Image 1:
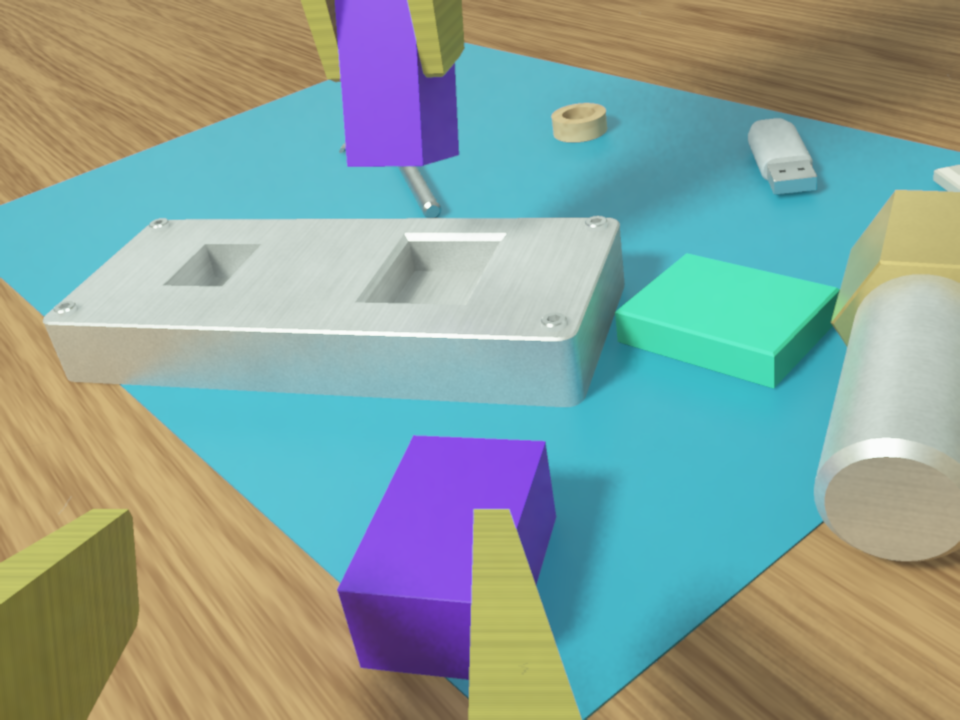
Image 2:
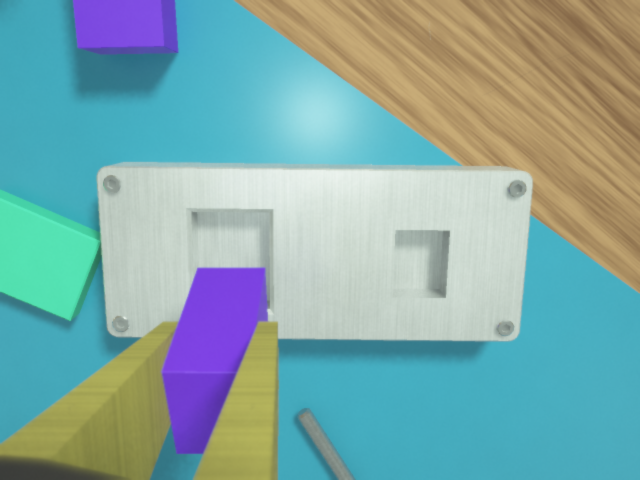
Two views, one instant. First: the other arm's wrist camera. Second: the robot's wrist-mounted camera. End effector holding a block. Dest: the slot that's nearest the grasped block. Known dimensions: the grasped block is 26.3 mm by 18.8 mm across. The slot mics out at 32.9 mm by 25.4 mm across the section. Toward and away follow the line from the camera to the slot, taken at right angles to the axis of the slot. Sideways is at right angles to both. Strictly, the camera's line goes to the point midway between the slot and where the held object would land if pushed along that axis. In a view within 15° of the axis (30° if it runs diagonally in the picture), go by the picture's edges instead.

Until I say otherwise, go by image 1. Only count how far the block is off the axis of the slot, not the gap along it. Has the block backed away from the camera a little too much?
Yes
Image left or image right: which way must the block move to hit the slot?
Image right
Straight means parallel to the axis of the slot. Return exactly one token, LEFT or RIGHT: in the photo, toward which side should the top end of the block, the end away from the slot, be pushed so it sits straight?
LEFT
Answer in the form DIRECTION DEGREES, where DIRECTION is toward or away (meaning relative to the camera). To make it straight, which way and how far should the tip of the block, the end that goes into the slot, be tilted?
away 16.6
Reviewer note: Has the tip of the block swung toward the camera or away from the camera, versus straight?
The tip has swung 16.6° toward the camera.
